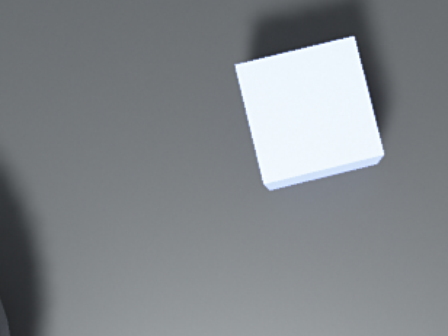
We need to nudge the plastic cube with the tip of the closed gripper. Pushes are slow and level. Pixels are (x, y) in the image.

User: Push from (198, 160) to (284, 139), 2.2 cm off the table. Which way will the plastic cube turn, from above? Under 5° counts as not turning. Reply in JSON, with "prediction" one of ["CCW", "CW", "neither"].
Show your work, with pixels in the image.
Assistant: In the image, it goes mostly right.
The center of mass is at (309, 117).
The push's line passes below the center of mass.
Pushing right, below the center of mass, turns it counterclockwise.
Answer: {"prediction": "CCW"}
